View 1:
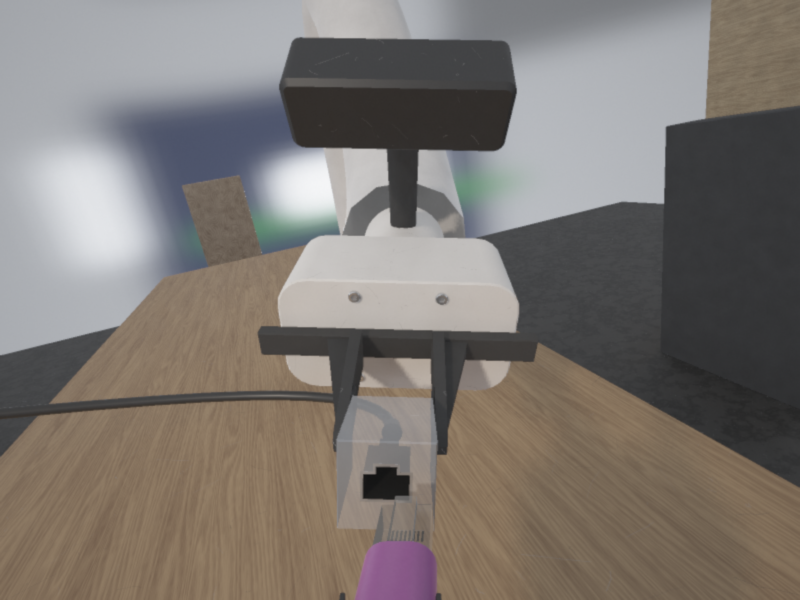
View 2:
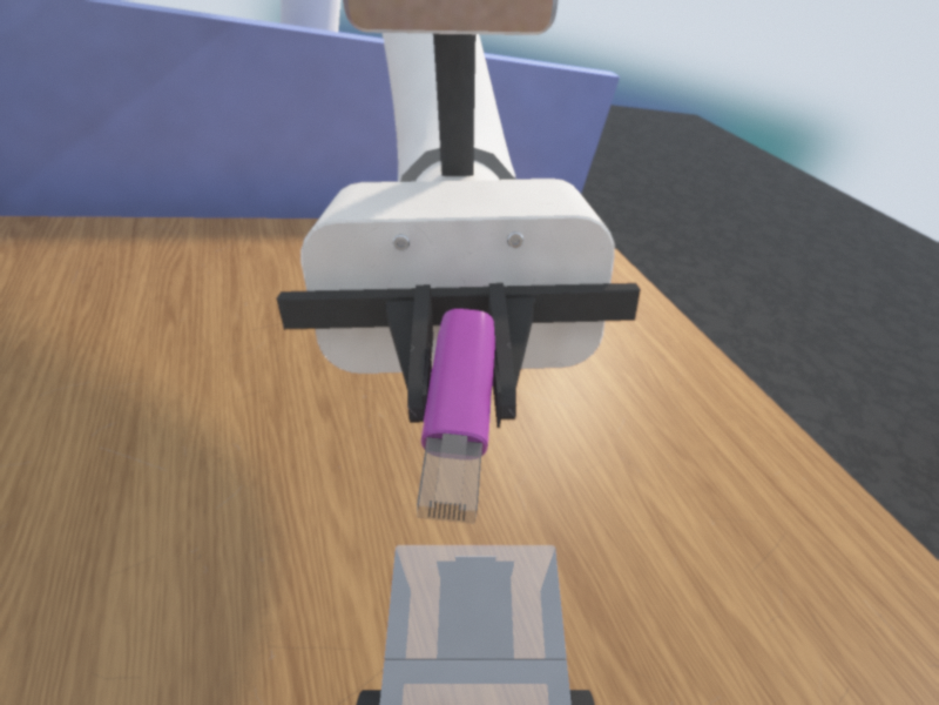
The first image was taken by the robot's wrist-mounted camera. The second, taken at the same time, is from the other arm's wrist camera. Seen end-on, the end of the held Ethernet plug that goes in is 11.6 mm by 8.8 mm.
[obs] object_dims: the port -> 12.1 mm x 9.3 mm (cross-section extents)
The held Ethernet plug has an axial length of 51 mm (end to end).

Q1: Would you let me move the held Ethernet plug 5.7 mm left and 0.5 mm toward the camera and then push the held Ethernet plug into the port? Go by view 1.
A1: No. Swing the held Ethernet plug's rear end 4° right, pivoting on its tip. Turn it 5° clockwise, as seen from its rear end. Then make that move, and slide it straight in.

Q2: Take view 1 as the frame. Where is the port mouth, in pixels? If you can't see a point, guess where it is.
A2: [386, 487]

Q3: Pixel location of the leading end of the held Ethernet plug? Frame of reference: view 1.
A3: [407, 516]

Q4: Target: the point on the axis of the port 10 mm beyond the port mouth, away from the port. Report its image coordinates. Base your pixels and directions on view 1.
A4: [383, 512]

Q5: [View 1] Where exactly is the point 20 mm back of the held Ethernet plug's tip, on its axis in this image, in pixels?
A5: [398, 585]

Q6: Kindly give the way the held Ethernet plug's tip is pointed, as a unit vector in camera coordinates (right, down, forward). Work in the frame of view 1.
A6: [0.09, -0.16, 0.98]

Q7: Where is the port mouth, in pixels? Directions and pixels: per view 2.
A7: [475, 569]

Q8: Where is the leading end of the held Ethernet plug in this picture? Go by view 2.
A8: [446, 515]

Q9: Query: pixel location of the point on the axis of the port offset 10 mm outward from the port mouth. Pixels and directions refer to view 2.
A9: [475, 515]

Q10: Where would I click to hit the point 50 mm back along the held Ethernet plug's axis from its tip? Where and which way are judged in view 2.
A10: [467, 327]

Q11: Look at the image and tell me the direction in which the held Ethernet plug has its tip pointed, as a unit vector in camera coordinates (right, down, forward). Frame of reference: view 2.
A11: [-0.07, 0.77, -0.64]

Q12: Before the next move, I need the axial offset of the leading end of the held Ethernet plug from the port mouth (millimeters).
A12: 10.3 mm

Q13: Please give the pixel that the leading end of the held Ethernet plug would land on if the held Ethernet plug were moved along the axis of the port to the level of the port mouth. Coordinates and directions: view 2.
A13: [444, 570]

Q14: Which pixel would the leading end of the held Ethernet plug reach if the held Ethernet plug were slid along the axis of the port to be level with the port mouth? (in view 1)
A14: [408, 490]
